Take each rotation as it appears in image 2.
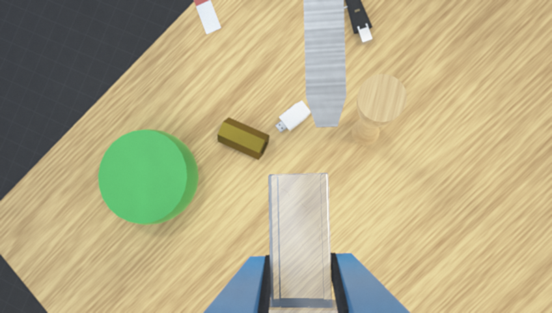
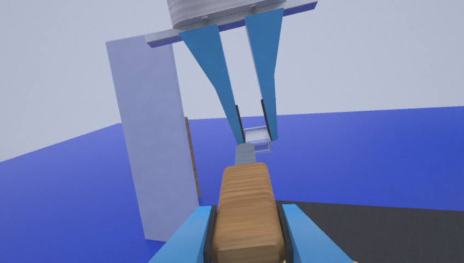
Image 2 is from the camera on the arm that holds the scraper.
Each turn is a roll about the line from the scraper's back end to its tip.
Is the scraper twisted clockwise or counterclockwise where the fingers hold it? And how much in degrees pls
counterclockwise, 6°
